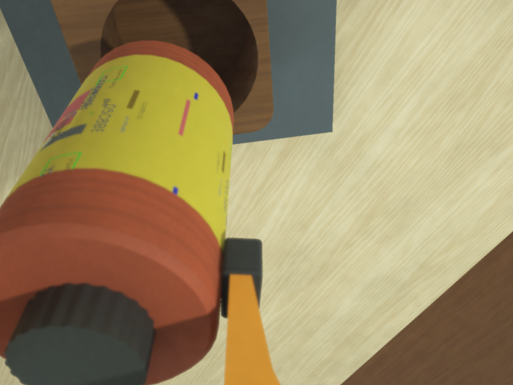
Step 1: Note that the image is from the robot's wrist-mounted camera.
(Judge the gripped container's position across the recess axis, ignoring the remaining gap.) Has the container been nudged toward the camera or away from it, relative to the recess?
Away from it
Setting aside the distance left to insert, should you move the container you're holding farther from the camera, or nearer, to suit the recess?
Nearer
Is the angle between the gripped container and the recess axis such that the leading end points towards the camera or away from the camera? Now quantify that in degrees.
1° away
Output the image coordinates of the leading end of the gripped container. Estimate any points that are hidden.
[161, 113]
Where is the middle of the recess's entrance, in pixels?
[181, 61]
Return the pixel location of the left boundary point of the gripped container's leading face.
[90, 102]
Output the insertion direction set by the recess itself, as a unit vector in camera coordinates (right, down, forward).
[-0.13, -0.68, 0.72]
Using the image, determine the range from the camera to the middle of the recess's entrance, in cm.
23.2 cm
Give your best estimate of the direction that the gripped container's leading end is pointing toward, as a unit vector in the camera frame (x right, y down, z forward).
[-0.03, -0.66, 0.75]
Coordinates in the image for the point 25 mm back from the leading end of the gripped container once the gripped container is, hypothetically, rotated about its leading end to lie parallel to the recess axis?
[158, 145]
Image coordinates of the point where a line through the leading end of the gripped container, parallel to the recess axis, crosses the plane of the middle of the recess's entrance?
[163, 84]
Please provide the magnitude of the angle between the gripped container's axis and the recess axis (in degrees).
6
